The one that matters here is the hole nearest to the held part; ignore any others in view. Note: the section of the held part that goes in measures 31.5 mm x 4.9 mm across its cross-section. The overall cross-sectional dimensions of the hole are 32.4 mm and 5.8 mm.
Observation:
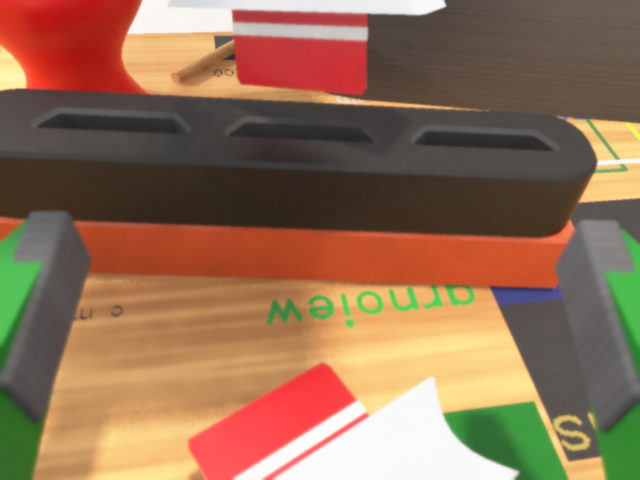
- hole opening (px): (302, 129)
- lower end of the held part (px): (303, 87)
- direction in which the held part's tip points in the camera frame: [0.02, 0.90, 0.44]
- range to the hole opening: 13.8 cm
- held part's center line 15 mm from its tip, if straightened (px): (306, 23)
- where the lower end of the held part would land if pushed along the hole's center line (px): (301, 116)
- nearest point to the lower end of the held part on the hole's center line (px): (303, 100)
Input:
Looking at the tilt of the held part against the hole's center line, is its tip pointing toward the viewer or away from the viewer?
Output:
toward
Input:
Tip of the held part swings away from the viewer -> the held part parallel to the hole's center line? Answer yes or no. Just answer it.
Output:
yes
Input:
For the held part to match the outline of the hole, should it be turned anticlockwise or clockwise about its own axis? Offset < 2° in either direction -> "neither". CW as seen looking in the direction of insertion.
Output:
anticlockwise
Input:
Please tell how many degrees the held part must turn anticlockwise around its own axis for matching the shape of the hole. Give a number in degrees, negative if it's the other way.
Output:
27
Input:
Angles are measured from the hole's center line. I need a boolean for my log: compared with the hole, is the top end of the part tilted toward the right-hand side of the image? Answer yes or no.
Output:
no
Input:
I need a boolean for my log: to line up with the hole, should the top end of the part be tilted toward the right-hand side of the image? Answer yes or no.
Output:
yes
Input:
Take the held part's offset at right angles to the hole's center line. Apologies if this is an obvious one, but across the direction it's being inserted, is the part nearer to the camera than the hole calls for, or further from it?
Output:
further
